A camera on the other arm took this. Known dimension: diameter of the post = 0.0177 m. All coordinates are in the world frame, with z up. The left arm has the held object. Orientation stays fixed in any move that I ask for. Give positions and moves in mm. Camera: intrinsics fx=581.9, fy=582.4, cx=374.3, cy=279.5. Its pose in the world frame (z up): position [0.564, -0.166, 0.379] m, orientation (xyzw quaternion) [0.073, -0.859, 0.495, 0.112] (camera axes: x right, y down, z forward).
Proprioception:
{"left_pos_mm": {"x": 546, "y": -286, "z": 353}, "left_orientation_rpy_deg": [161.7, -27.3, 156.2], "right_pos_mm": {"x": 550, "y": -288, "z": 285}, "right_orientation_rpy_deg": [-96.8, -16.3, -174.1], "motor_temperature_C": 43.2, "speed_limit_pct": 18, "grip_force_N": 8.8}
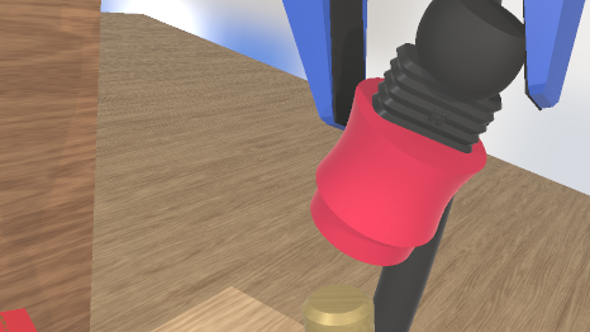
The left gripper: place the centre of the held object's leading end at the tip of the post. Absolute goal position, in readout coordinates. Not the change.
{"x": 547, "y": -281, "z": 334}
